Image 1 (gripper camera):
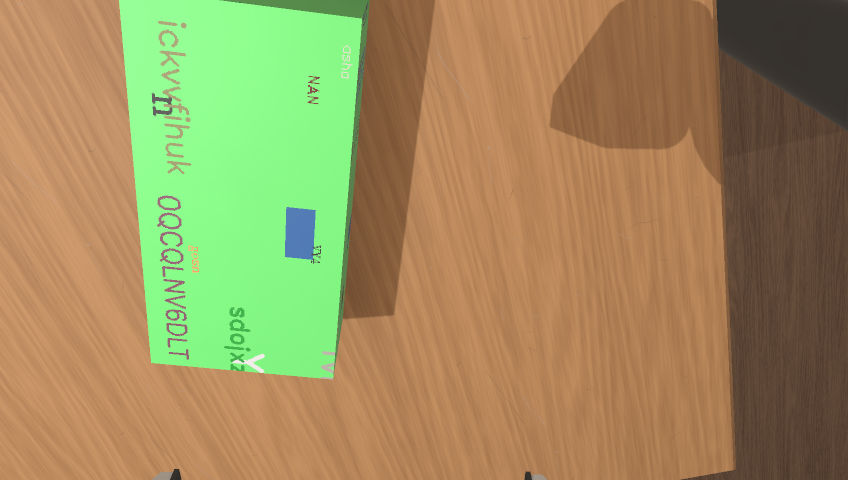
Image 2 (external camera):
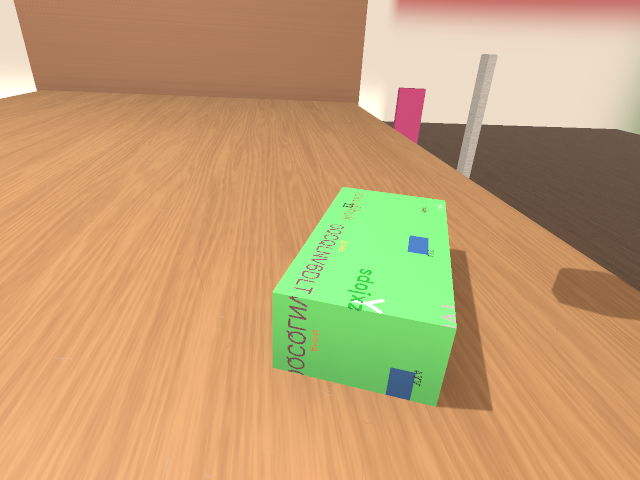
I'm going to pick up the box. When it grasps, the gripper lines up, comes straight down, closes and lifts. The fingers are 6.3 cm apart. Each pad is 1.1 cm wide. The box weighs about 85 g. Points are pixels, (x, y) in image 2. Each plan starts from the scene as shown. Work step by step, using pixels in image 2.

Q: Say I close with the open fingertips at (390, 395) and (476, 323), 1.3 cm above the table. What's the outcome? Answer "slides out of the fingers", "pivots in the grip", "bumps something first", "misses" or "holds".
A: Way in: clear.
The fingers overlap it by 2.5 cm from their tips.
They meet a corner or a slope.
That's too steep for friction to hold.
Answer: slides out of the fingers

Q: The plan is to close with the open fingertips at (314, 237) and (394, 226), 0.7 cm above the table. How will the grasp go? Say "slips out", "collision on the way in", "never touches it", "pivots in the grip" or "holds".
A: Way in: clear.
The fingers overlap it by 3.1 cm from their tips.
They meet a corner or a slope.
That's too steep for friction to hold.
Answer: slips out
